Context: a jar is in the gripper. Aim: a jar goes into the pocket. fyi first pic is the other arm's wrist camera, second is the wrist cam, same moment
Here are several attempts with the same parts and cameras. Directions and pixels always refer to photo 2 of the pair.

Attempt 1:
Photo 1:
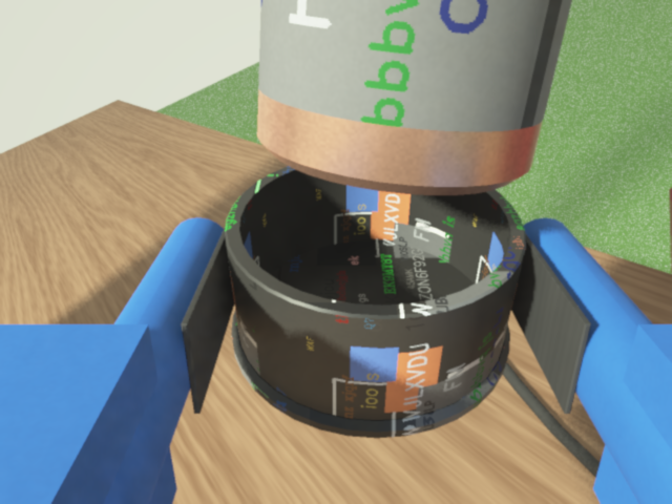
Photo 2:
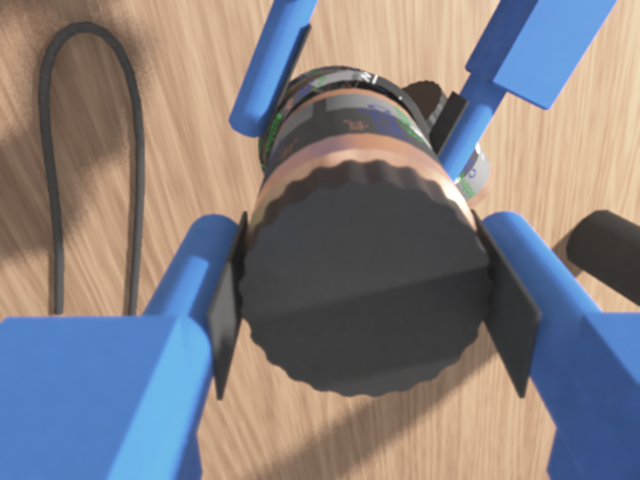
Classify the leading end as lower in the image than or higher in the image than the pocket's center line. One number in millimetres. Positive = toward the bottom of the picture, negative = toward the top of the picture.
+0.1
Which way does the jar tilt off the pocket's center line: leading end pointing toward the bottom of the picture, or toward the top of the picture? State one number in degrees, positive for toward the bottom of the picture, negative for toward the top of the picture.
-8
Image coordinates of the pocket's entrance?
(349, 158)

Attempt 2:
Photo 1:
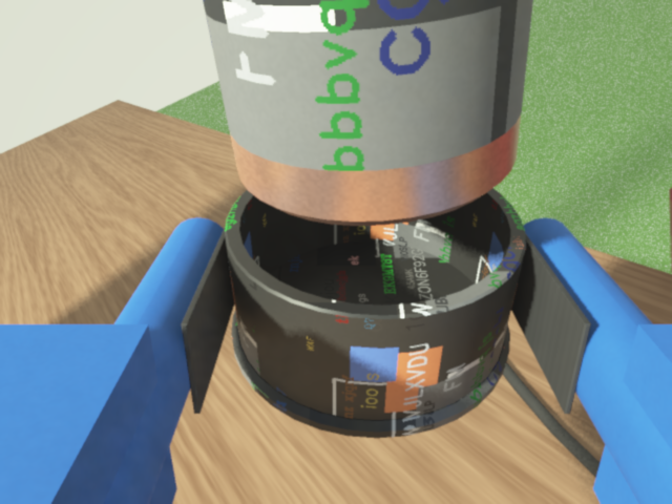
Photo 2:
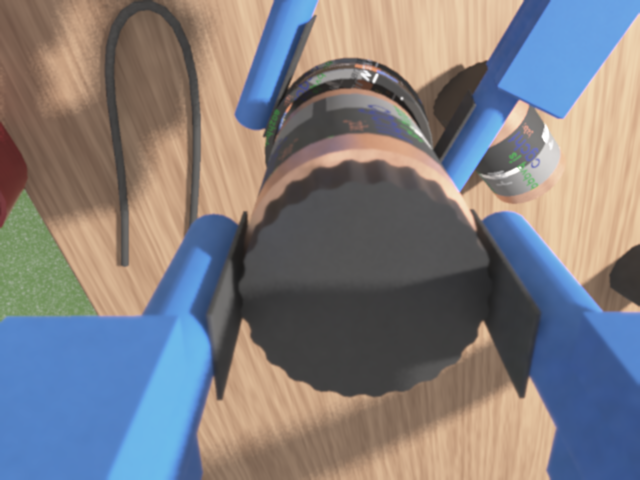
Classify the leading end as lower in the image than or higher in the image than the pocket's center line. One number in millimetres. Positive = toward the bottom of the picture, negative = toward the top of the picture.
-0.4
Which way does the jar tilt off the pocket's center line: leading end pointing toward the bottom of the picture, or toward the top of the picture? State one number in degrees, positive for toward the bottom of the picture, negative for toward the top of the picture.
-3
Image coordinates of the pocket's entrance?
(347, 156)

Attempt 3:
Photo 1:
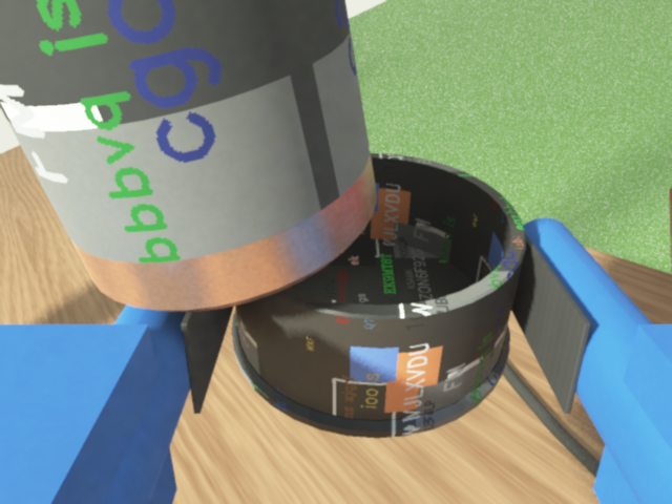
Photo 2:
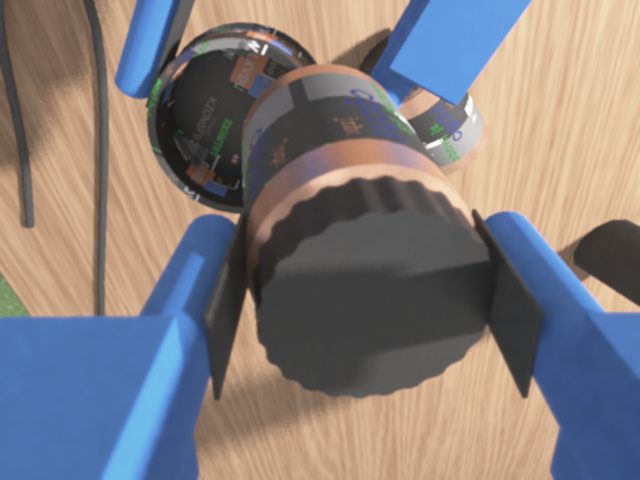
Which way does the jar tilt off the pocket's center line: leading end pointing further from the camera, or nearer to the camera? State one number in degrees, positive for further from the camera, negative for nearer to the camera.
-4
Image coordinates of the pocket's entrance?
(237, 133)

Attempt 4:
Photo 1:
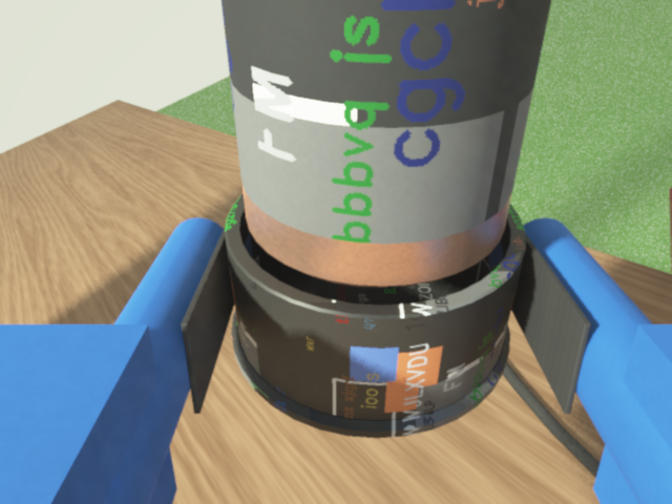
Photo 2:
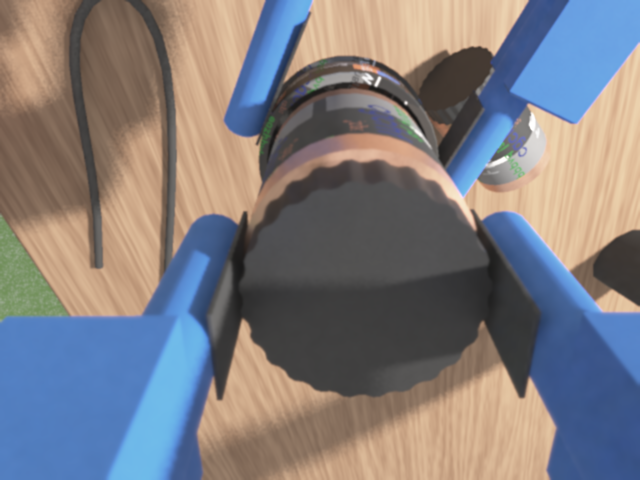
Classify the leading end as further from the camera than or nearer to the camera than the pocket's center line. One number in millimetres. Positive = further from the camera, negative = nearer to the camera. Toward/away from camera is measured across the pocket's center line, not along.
0.0
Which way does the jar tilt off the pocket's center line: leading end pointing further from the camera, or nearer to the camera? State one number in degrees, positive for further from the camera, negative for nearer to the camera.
0
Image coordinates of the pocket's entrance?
(348, 165)

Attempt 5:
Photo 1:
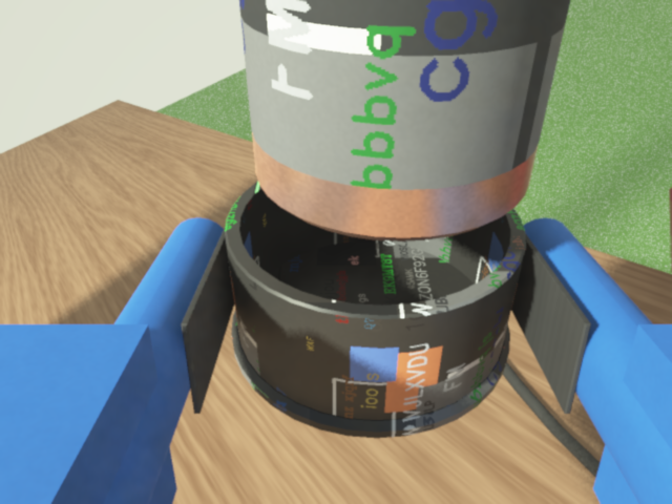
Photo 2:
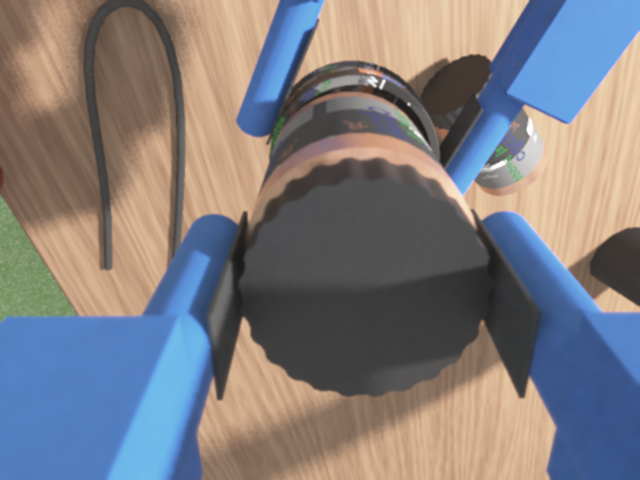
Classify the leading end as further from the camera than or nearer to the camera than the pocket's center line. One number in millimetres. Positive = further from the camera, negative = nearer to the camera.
-1.5
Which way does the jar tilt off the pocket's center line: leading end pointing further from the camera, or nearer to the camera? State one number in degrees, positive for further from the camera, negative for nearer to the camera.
0
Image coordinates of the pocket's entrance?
(354, 163)
